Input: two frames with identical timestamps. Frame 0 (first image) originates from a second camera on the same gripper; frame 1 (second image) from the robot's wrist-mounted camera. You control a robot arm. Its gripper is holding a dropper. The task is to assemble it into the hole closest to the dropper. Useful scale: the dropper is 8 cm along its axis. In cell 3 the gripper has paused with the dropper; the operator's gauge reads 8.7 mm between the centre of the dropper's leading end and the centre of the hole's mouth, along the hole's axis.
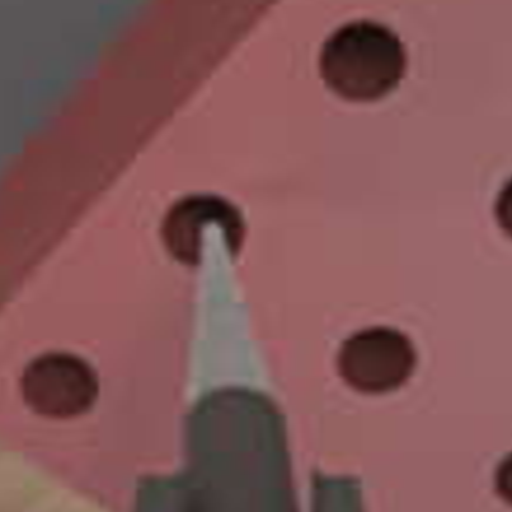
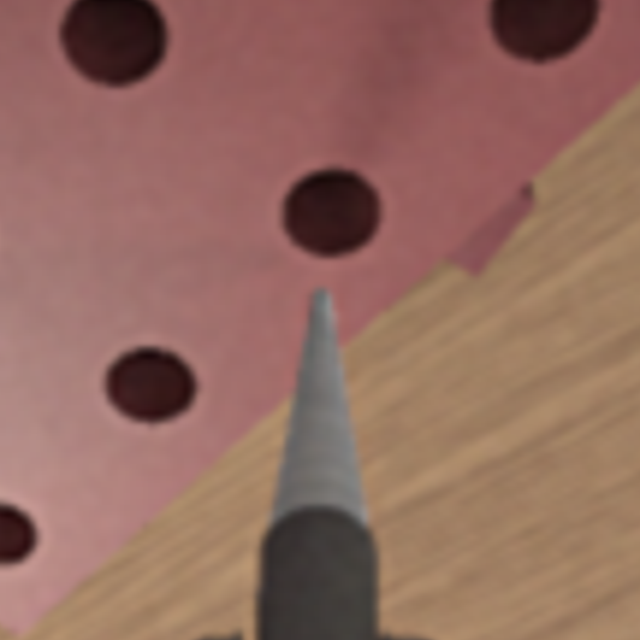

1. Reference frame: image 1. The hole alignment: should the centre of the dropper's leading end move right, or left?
Left
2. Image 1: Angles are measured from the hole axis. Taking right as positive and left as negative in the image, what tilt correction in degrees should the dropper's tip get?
2°
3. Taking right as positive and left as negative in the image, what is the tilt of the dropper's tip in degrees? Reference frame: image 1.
-2°
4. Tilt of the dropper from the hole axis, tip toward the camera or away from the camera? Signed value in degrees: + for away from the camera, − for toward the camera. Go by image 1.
-1
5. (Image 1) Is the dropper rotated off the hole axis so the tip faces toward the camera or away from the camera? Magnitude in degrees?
1° toward
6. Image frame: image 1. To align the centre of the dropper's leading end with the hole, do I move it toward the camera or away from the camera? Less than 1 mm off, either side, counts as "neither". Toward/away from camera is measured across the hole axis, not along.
Away
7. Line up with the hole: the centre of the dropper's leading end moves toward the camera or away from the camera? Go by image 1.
Away
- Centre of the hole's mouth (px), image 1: (203, 231)
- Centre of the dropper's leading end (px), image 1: (212, 230)
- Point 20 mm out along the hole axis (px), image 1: (204, 311)
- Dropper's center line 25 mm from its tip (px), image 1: (224, 343)
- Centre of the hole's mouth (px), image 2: (331, 213)
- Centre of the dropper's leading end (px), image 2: (321, 296)
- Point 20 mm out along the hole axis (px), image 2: (338, 322)
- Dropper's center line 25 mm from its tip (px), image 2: (319, 444)
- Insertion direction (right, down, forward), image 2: [0.03, -0.66, 0.75]
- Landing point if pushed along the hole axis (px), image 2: (318, 250)
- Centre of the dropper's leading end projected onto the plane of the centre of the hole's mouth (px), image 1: (211, 198)
